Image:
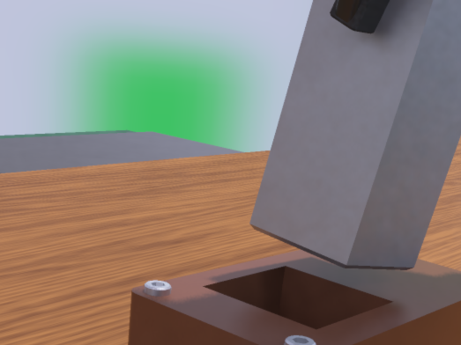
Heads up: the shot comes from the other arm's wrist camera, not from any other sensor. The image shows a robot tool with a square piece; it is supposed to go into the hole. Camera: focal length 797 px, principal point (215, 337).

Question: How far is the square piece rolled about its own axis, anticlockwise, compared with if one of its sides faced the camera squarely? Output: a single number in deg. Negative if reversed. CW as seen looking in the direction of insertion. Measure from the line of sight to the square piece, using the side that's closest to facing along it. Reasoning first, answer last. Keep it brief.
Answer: Across its leading end, its midline runs from (289, 232) to (376, 269)
Square to the camera, that would run from (277, 233) to (386, 266)
So it's rolled about 34° clockwise
Final answer: -34

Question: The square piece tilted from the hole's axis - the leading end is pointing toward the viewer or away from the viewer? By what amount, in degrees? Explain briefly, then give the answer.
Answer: If it were straight, the square piece would be seen about 76° from end-on
It's seen about 81° from end-on
Its top leans 81 - 76 = 5° away from the viewer, so its leading end points toward the viewer
Final answer: toward, 5°

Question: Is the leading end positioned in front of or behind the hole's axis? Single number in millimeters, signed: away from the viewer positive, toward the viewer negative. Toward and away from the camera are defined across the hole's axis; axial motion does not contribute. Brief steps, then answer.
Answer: Leading end at (331, 249), hole at (299, 294)
Gap along the axis ≈ 8.5 mm
Pushed straight in, it lands at (326, 279)
Its miss has a component of 18.3 px away from the viewer
Scale that way ≈ 1.1 px/mm
Offset = 18.3 / 1.1 = 16.6 mm
Final answer: 16.6

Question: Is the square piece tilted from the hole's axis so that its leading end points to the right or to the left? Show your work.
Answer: Leading end at (331, 249)
50 mm back along its center line: (390, 62)
If it were straight, that would be at (362, 56)
The difference has a component of 29.5 px to the right
At about 4.02 px/mm, that's 29.5 / 4.02 = 7.3 mm
Its top leans asin(7.3 / 50) = 8° that way, so its leading end points to the left
Final answer: left

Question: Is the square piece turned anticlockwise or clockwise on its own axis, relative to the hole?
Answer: clockwise
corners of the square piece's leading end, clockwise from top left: (254, 229), (320, 234), (406, 270), (343, 268)
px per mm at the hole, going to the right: 3.9
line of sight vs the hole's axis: 72°
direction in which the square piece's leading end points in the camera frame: [-0.26, 0.92, 0.30]
